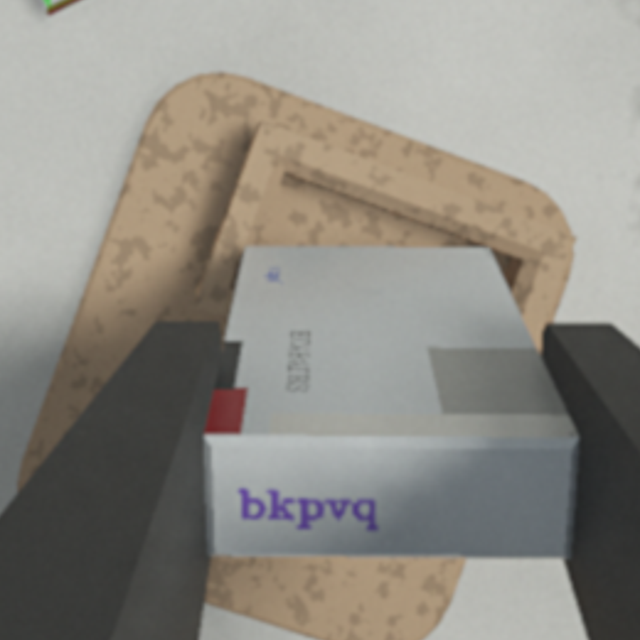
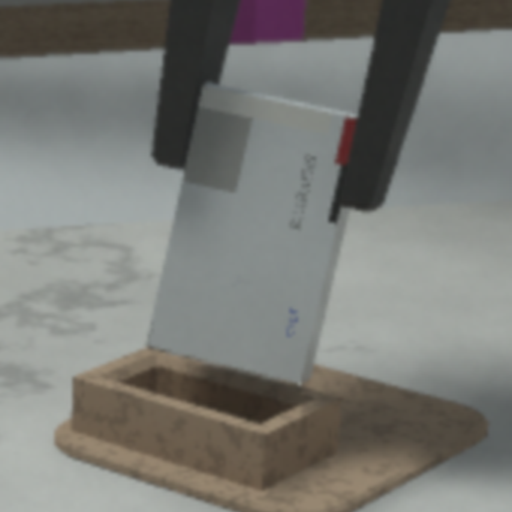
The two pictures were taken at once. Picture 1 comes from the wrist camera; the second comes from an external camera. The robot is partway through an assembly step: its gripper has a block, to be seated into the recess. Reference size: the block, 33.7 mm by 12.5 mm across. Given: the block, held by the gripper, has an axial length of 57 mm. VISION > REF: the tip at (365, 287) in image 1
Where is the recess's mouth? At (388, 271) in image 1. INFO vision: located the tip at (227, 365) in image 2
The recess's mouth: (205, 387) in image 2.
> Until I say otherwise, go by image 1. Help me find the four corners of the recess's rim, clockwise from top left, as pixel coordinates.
(285, 171), (528, 260), (488, 368), (245, 281)

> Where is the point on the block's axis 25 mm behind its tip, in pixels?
(373, 359)

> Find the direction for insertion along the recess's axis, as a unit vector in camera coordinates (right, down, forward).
[-0.08, -0.03, 1.00]

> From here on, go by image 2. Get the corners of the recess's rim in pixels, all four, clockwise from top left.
(110, 376), (157, 357), (303, 398), (257, 419)

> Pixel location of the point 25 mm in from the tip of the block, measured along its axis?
(253, 250)

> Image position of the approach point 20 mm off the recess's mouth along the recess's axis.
(209, 297)

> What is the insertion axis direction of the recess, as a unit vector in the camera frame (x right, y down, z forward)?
[-0.01, 0.95, 0.32]

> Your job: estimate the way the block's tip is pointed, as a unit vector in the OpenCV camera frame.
[-0.21, 0.97, 0.13]

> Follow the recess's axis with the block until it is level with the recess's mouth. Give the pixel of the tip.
(226, 386)

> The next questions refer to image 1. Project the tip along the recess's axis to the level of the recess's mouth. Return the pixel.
(360, 284)

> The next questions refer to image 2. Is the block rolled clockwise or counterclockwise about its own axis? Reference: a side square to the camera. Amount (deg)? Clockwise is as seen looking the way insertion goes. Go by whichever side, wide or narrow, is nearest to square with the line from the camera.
11° clockwise

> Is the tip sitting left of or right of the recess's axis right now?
Right

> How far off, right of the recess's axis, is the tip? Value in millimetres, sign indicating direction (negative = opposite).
4

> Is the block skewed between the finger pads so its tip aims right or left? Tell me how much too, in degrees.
0°

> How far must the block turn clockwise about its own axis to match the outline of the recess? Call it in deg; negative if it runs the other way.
21

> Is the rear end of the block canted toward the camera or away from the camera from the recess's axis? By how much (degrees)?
12° away

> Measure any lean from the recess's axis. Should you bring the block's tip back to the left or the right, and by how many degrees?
The right, 10°

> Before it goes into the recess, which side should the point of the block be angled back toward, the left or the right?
It should be angled back toward the right.

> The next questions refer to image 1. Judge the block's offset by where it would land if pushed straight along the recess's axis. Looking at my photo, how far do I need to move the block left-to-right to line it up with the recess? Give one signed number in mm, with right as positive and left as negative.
+4 mm

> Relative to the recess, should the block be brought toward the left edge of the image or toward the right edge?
It should be brought toward the right edge.
